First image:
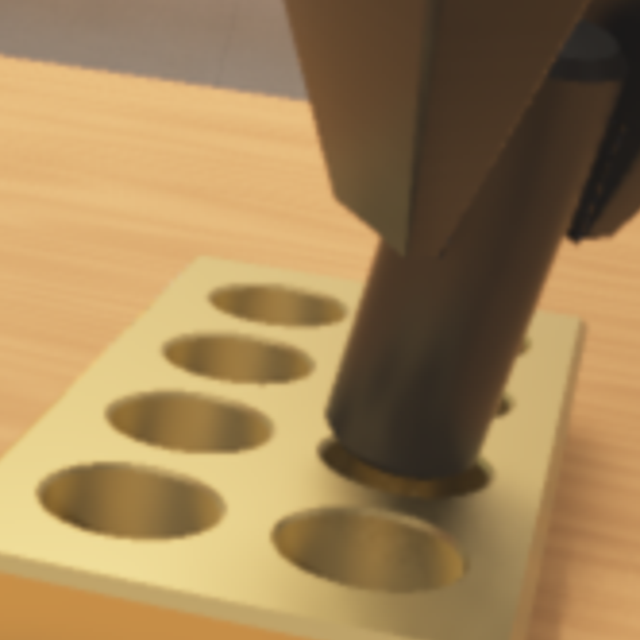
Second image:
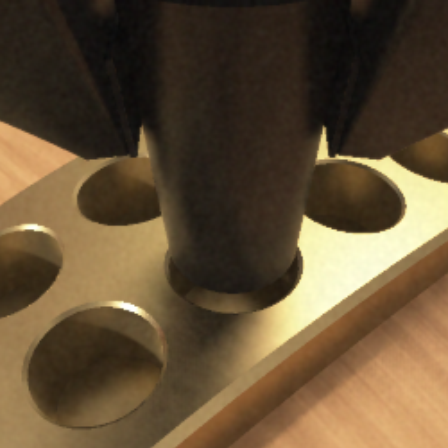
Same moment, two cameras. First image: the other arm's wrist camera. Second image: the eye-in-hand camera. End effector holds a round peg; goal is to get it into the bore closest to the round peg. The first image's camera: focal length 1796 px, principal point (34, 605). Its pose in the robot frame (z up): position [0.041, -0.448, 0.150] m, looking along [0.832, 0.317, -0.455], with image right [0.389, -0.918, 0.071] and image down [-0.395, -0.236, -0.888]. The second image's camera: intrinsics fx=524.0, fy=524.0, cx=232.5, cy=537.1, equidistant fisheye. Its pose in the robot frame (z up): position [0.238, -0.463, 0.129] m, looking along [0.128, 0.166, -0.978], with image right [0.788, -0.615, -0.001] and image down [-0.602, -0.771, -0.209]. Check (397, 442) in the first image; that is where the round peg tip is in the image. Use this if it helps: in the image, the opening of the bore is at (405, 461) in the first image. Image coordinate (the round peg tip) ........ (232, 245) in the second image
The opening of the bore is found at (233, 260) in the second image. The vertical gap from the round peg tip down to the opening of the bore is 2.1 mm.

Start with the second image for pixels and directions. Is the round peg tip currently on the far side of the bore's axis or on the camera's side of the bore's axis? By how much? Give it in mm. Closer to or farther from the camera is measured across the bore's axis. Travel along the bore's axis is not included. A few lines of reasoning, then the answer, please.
The second image: lower end at (232, 245), bore at (233, 260)
The first image: lower end at (397, 442), bore at (405, 461)
Let g be the gap along the axis, d the offset away from the second image's camera, and s the offset to the right in the second image
s ≈ -0.1 mm
In the second image it looks 2.9 mm out along the axis: 0.67 g + 0.74 d = 2.9
In the first image it looks 2.4 mm out along the axis: 0.93 g + 0.26 d + 0.25 s = 2.4
Solving: g = 2.0 mm, d = 2.1 mm
Answer: far side, 2.1 mm
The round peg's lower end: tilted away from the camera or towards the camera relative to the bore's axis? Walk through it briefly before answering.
If it were straight, the round peg would be seen about 44° from end-on
It's seen about 32° from end-on
Its upper end leans 44 - 32 = 12° towards the camera, so its lower end points away from the camera
Answer: away
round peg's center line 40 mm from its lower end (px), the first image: (490, 178)
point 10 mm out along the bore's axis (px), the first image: (417, 393)
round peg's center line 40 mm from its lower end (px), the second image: (232, 77)
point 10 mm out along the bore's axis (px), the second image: (233, 221)
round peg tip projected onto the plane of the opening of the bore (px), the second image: (232, 252)
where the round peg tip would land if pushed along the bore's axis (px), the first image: (395, 456)
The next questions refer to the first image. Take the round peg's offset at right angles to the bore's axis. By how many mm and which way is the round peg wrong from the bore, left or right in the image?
1.5 mm left
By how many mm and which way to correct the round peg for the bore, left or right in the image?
1.5 mm right
